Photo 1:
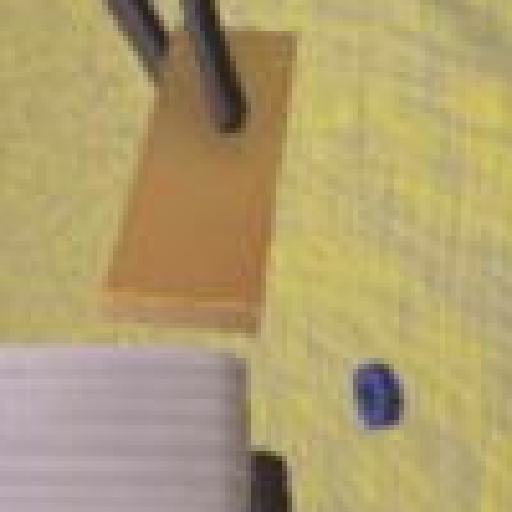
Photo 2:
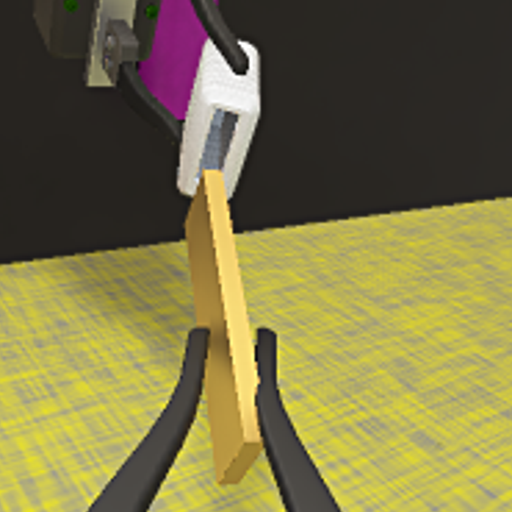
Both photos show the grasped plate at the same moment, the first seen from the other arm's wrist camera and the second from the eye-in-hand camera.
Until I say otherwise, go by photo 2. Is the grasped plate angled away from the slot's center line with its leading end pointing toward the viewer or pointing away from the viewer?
Toward

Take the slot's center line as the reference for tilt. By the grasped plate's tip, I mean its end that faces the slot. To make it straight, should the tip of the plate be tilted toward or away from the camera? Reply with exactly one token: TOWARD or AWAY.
AWAY

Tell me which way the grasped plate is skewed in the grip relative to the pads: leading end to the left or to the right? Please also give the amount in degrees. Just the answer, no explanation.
10.2° left

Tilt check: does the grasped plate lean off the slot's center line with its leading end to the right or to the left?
Left

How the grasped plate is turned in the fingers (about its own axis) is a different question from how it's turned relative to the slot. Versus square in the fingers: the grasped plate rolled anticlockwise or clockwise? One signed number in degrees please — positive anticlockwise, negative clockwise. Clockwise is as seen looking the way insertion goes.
-17.7

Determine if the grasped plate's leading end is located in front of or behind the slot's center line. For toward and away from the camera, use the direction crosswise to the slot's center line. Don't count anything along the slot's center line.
Behind

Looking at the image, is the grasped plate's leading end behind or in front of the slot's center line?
Behind
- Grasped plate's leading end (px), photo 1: (180, 315)
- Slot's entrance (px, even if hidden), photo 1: (99, 369)
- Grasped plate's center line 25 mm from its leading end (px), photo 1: (204, 197)
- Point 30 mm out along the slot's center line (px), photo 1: (109, 189)
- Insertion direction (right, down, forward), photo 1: [-0.02, 0.81, -0.59]
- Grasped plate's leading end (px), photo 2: (202, 198)
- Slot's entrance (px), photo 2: (216, 148)
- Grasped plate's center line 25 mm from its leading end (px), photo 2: (214, 279)
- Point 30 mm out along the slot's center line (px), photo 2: (212, 227)
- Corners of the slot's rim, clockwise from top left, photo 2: (215, 109), (239, 115), (217, 185), (195, 179)
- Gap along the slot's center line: 7.8 mm
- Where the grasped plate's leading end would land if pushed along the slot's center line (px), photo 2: (203, 179)
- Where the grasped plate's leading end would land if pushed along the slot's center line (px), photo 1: (180, 365)
